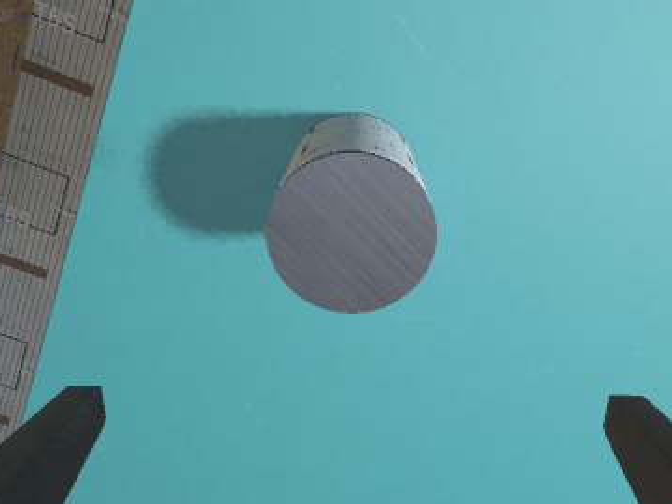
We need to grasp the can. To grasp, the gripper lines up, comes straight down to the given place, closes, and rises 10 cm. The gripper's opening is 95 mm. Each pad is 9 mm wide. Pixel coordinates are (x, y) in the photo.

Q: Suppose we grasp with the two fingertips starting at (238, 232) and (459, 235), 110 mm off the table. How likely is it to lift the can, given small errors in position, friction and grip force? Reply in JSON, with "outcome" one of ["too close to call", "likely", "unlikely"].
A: {"outcome": "too close to call"}
